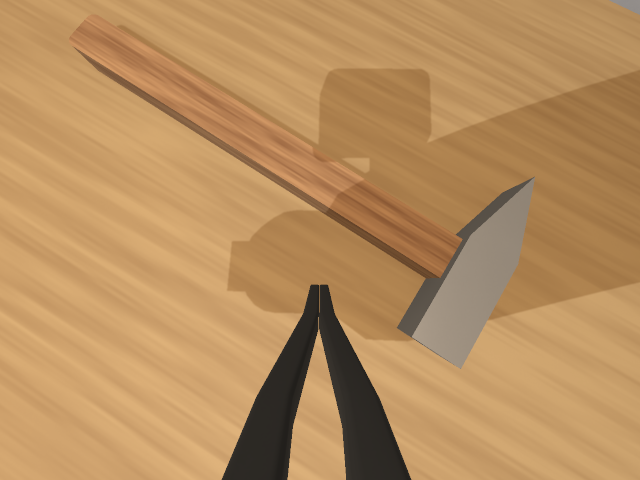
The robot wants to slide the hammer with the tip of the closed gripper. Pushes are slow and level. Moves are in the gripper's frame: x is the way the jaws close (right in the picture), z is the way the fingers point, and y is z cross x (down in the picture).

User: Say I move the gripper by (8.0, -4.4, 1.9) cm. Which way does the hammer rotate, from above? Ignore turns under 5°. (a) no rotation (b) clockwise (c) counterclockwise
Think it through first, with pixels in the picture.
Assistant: The push goes from (319, 292) to (473, 201).
In the picture, it goes mostly right.
The center of mass is at (433, 258).
The push's line passes above the center of mass.
Pushing right, above the center of mass, turns it clockwise.
Answer: b
